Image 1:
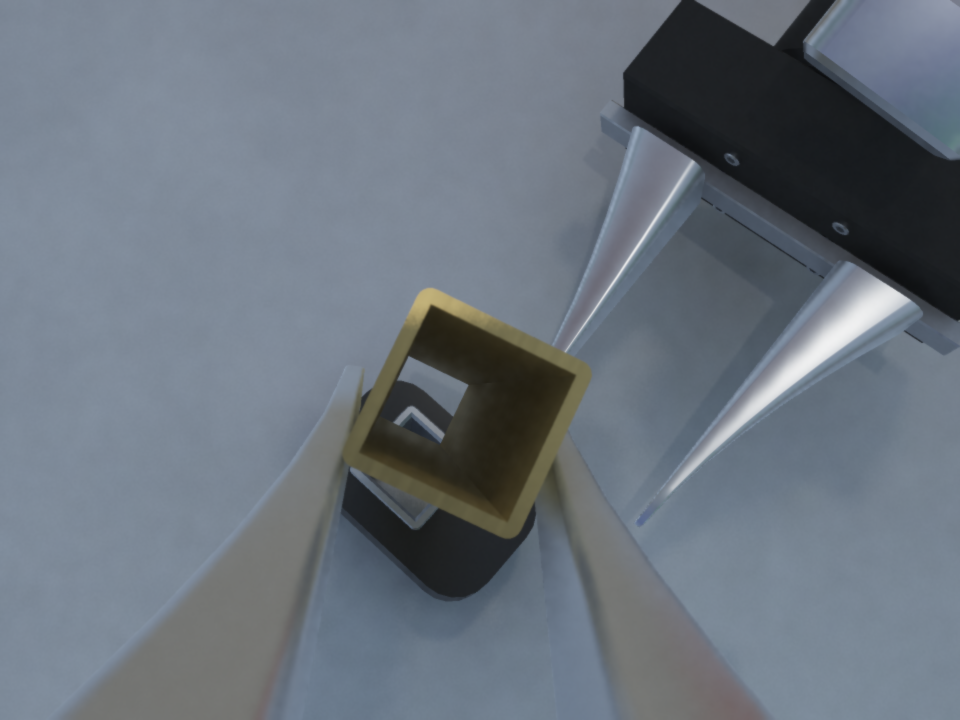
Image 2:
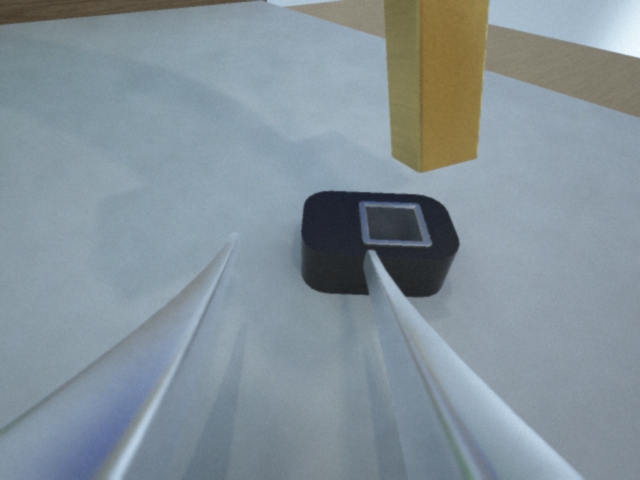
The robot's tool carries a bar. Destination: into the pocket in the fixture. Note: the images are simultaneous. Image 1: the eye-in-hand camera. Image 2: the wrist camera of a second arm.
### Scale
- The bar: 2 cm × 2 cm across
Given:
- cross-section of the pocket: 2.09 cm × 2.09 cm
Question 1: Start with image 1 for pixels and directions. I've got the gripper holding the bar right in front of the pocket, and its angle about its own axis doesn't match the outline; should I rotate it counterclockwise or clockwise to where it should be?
Rotate it 17° clockwise.
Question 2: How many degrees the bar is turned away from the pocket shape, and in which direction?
17° counterclockwise
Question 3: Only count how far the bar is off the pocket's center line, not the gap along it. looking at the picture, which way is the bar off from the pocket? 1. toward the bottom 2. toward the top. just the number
2
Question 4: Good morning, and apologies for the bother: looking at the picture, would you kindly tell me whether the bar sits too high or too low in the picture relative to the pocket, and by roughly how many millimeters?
Too high, by 9.7 mm
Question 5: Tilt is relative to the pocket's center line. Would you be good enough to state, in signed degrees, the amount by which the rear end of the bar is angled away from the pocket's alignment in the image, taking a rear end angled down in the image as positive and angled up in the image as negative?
+16°
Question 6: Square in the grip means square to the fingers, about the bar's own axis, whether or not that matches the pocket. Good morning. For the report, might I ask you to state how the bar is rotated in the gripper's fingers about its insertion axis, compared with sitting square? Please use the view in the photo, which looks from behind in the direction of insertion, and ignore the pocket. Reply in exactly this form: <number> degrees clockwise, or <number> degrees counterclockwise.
18 degrees clockwise
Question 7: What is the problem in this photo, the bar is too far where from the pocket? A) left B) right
B
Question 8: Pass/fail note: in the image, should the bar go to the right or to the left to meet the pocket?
To the left
